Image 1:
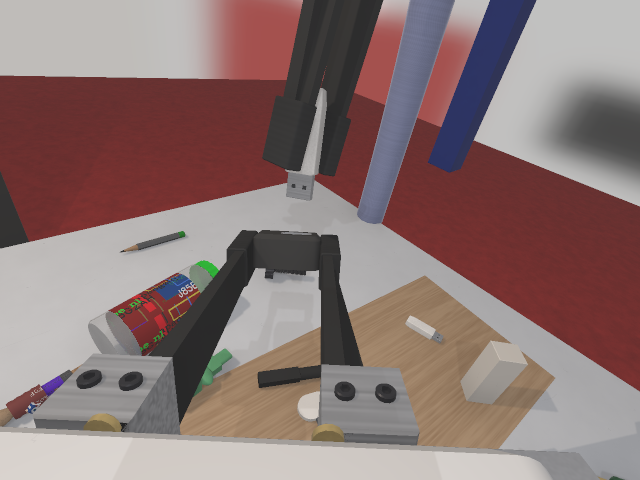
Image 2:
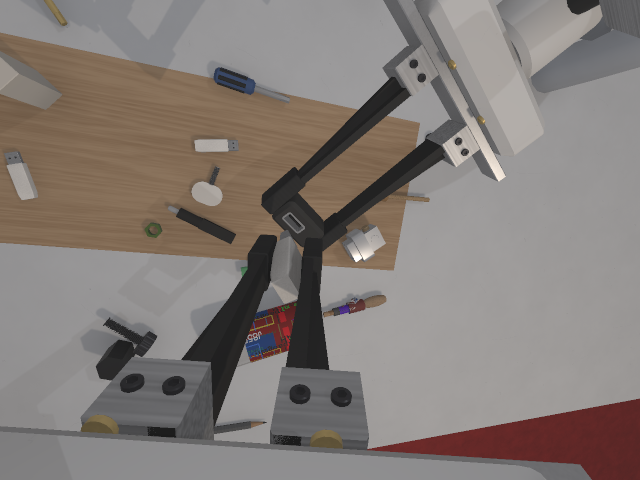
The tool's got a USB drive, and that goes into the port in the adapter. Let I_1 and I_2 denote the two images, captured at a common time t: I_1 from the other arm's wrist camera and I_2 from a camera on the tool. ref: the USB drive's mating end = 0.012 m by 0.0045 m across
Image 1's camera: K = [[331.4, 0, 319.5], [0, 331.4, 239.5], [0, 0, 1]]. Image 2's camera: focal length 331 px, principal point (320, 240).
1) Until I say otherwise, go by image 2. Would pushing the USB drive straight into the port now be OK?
No. Swing the USB drive's tail end 3° left and 9° to the far side, pivoting on its tip. Turn it 14° counterclockwise, as seen from its tail end. Shift the USB drive 1.3 mm right and 0.8 mm to the near side. Then push it straight in.

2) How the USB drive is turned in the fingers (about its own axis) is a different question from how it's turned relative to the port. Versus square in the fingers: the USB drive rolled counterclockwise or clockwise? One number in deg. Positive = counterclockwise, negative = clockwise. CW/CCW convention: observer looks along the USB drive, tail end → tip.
29
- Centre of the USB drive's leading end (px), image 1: (299, 198)
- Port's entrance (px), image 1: (296, 233)
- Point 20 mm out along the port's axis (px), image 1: (298, 191)
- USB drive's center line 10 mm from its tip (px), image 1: (301, 177)
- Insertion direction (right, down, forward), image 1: [-0.05, 0.99, 0.15]
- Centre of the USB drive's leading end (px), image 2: (289, 239)
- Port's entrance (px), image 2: (293, 223)
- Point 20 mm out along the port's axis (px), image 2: (291, 242)
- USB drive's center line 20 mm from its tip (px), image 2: (288, 257)
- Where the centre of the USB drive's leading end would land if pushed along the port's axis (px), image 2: (291, 223)
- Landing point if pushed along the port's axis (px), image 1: (297, 233)
